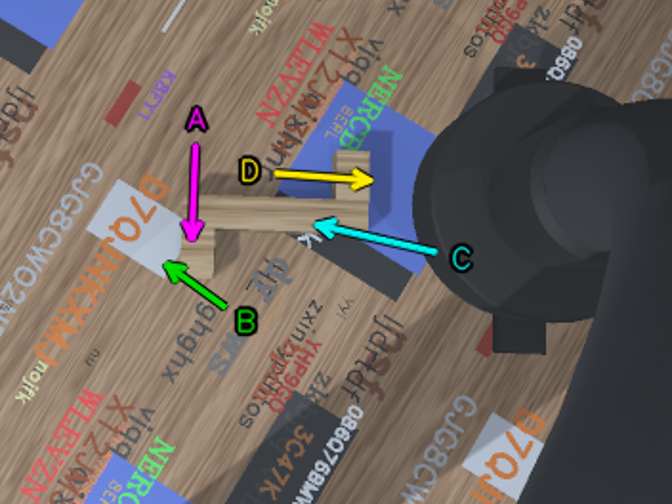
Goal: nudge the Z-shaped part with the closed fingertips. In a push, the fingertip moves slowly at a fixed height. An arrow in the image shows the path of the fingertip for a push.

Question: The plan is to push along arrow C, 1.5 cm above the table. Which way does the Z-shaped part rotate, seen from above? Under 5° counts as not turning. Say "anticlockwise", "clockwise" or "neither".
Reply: neither
